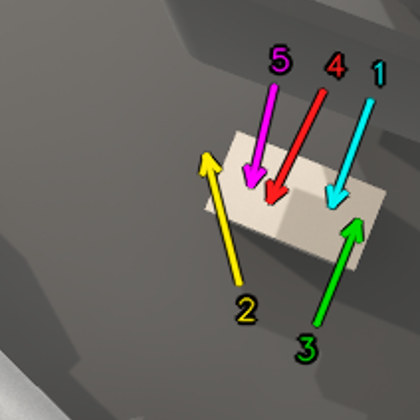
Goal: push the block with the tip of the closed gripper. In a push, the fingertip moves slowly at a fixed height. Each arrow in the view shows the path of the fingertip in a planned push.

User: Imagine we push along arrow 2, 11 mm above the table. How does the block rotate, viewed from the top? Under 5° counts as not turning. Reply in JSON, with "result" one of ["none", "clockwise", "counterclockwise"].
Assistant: {"result": "clockwise"}
